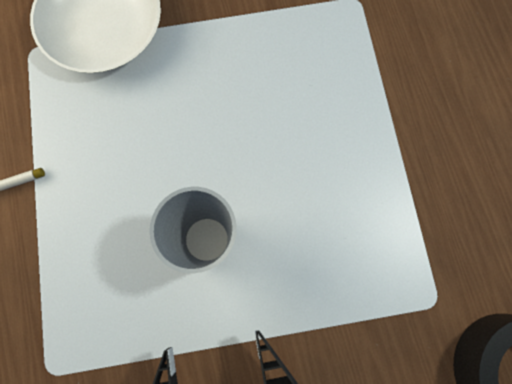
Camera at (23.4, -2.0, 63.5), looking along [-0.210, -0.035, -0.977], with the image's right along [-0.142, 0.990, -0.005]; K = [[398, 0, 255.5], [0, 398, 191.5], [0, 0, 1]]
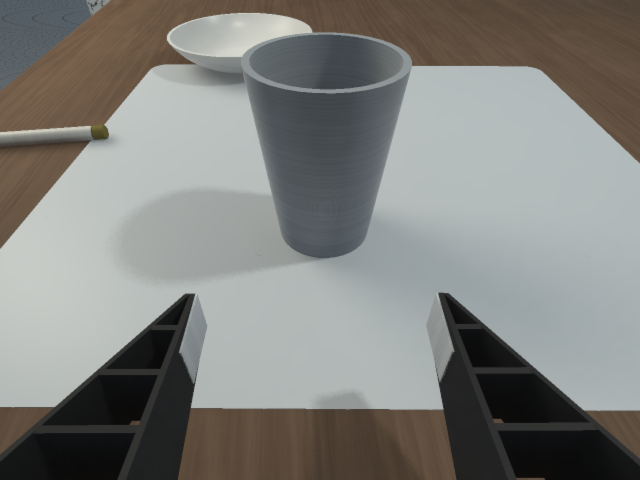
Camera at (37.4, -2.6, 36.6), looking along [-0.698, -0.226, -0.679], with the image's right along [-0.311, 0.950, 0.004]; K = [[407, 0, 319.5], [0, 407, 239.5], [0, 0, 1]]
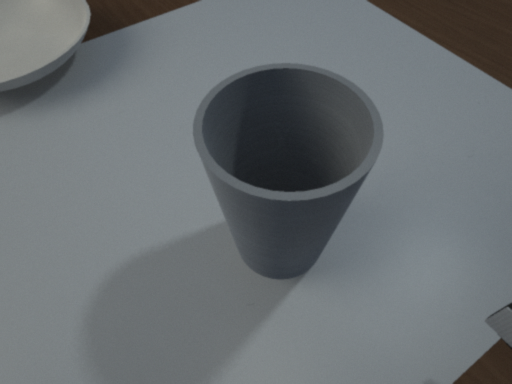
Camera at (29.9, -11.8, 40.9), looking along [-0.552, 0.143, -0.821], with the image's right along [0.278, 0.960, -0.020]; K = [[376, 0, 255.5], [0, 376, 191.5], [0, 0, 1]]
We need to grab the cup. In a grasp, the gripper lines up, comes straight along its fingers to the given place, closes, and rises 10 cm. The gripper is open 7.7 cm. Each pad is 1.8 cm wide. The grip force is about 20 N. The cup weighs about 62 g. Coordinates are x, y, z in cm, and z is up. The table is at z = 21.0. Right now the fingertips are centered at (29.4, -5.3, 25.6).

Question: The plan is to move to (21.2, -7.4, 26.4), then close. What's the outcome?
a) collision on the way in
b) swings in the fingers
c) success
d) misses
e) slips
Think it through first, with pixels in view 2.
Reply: Open fingertips: (248, 157) and (409, 157)
Their height above the table: 5.4 cm
Way in: clear.
The fingers overlap it by 2.2 cm from their tips.
Width at the pads: 5.9 cm
Once gripped, the pads press on it about 20° from head-on.
Weight: about 62 g
Center of mass: (324, 159)
The pads can hold that.
Answer: c

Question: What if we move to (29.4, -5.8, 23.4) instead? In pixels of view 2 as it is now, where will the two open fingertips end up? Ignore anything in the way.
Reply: (201, 342) and (405, 341)

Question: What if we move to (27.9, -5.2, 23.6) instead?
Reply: (234, 313) and (429, 312)

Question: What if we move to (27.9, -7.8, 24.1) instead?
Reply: (174, 289) and (366, 288)

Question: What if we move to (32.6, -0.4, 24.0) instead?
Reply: (308, 478) and (581, 476)

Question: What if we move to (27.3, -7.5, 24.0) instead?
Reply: (190, 282) and (376, 281)

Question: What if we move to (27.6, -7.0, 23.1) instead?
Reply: (199, 304) and (383, 303)

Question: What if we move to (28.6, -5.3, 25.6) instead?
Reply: (214, 293) and (433, 292)
